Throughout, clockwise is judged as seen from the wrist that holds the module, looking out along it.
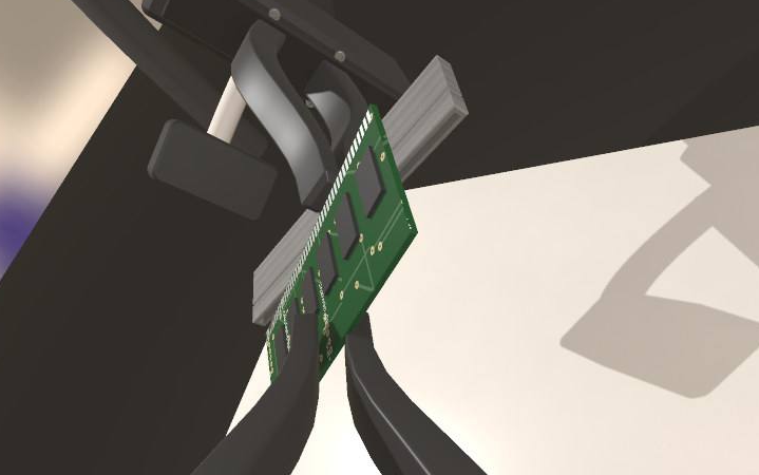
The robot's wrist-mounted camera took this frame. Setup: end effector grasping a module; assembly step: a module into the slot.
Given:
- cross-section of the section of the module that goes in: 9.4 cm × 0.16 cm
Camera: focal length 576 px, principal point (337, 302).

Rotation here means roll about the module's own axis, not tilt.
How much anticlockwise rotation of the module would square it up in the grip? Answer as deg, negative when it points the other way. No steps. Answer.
21

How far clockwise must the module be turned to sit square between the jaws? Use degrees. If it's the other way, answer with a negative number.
-21
